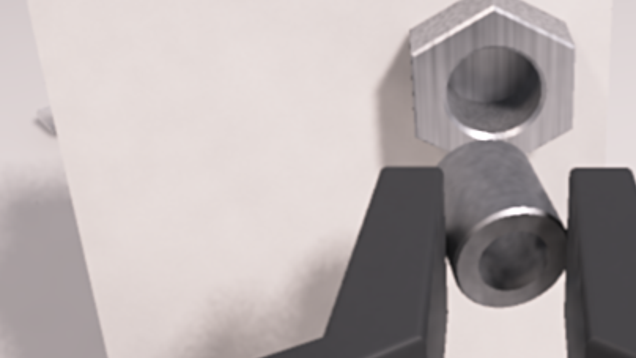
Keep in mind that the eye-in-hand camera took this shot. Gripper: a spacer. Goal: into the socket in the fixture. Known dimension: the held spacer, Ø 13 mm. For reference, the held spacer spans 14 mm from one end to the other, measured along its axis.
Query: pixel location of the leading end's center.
(480, 186)
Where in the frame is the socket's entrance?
(494, 93)
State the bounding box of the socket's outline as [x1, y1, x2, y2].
[446, 49, 542, 135]
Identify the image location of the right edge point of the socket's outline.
(542, 84)
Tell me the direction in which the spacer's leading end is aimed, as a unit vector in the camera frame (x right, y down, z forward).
[-0.26, -0.44, 0.86]
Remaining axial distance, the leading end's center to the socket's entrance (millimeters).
20.8 mm
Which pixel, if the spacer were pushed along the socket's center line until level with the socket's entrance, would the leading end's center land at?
(468, 104)
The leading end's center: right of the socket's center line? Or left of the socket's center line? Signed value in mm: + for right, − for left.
-3.8
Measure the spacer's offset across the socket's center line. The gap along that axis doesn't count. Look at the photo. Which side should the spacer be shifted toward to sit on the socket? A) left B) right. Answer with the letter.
B
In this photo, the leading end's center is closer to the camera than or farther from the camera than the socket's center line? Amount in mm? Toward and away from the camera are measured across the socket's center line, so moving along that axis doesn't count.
Farther, 0.9 mm
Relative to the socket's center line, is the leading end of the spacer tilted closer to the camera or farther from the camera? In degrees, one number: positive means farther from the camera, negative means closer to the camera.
-3
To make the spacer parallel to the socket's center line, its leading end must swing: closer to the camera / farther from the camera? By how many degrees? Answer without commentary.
Farther, 3°
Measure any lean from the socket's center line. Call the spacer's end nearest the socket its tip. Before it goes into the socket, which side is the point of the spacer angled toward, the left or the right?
It's angled toward the left.
